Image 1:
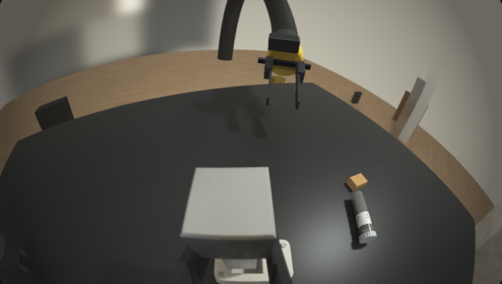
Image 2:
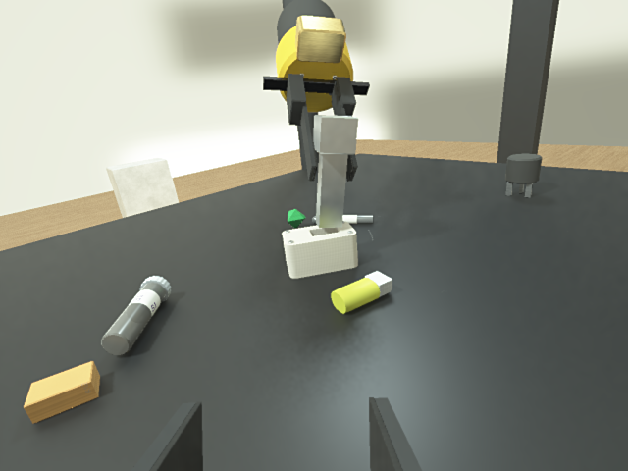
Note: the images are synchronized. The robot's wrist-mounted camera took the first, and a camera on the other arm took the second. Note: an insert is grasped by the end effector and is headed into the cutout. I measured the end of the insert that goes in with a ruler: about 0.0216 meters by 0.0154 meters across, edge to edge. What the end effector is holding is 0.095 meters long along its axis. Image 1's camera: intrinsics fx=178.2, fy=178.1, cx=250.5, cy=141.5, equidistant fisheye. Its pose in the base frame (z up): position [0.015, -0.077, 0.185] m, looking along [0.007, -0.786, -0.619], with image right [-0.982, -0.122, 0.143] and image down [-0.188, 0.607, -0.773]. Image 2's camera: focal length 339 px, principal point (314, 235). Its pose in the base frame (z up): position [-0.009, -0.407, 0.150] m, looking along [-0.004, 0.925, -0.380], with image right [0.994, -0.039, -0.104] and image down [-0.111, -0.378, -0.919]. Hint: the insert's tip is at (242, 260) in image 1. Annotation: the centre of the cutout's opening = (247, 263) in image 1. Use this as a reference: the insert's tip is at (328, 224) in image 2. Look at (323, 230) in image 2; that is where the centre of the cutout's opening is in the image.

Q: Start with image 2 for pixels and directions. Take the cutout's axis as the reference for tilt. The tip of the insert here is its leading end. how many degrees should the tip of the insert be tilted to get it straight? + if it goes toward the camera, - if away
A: -2°
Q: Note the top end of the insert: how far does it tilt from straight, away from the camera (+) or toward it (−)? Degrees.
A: 2°
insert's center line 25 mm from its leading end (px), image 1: (240, 252)
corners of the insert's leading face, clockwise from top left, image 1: (228, 251), (255, 251), (256, 268), (228, 268)
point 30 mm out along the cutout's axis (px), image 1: (252, 254)
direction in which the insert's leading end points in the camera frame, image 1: [0.01, 0.78, 0.63]
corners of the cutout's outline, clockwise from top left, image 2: (309, 229), (334, 225), (339, 231), (312, 236)
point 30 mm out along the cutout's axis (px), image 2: (320, 199)
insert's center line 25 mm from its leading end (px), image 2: (330, 198)
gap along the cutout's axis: 5.3 mm
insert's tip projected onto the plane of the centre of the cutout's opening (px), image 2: (329, 230)
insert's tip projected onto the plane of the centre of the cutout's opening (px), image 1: (241, 261)
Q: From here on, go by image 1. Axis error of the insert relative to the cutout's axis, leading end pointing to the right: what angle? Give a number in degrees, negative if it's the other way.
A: +9
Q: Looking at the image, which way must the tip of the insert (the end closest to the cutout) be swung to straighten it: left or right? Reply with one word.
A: left
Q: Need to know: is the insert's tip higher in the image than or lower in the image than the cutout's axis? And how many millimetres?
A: 1.2 mm higher
